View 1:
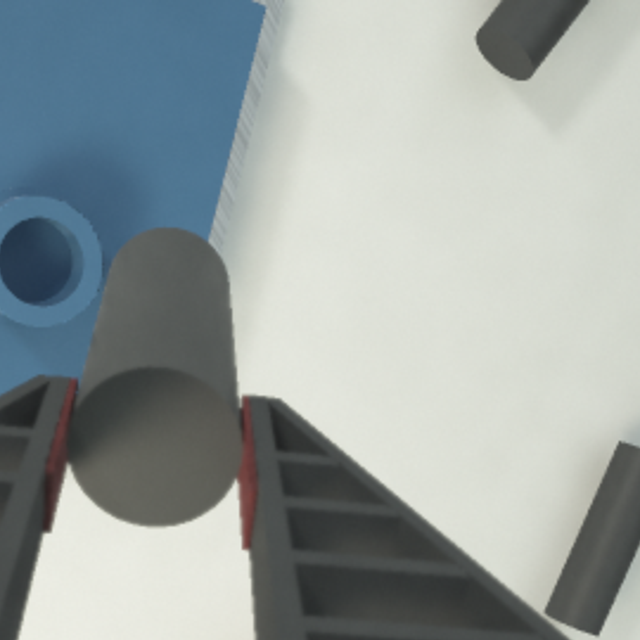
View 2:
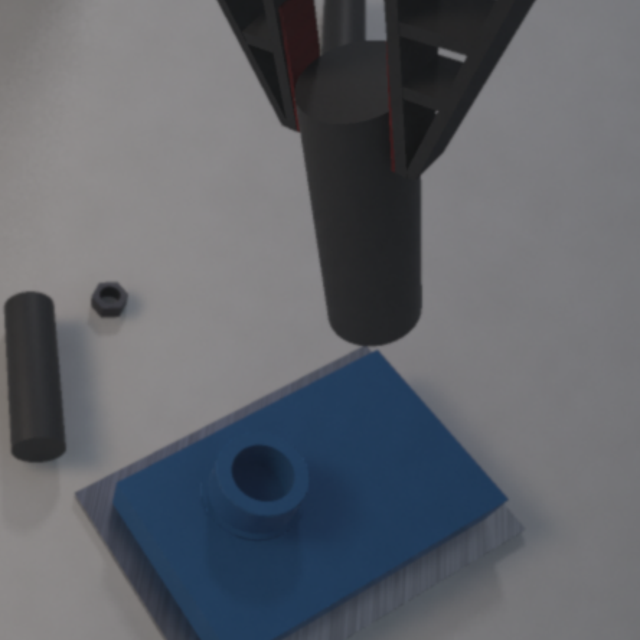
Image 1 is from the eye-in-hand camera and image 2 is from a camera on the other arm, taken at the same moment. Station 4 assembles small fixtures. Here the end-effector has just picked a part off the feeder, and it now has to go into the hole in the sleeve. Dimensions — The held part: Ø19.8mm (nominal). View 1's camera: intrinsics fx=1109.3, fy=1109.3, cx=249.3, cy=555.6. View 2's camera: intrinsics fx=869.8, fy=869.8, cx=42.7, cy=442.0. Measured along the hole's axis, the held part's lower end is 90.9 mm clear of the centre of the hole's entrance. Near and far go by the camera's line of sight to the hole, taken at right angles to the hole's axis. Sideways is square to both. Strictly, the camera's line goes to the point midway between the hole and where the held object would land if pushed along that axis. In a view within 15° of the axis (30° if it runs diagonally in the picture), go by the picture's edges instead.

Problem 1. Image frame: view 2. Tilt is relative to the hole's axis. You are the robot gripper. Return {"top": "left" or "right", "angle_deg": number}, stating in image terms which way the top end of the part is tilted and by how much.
{"top": "left", "angle_deg": 20}
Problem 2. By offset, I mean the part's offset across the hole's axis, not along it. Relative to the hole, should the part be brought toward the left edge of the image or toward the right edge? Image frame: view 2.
It should be brought toward the left edge.
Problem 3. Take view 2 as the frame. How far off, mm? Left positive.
-4 mm
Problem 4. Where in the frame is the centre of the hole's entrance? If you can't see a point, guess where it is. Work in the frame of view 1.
(41, 262)
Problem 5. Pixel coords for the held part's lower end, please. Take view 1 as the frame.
(168, 289)
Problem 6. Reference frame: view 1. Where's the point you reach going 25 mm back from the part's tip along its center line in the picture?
(164, 339)
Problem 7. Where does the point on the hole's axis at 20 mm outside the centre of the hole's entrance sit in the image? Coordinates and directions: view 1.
(57, 266)
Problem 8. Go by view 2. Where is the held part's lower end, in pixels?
(374, 310)
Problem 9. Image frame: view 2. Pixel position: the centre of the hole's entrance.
(263, 472)
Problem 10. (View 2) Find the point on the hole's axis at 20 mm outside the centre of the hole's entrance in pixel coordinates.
(279, 443)
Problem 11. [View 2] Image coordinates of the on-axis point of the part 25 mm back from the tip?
(368, 234)
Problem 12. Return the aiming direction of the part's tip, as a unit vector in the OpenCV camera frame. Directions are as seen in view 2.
[0.35, 0.49, 0.80]
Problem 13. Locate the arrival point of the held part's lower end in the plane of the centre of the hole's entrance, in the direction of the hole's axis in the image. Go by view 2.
(272, 482)
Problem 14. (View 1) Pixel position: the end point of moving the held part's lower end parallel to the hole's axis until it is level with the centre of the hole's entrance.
(59, 265)
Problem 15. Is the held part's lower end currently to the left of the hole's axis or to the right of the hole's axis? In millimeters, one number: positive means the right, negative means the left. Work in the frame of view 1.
4
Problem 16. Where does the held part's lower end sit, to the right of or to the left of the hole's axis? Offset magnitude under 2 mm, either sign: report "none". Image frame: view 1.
Right
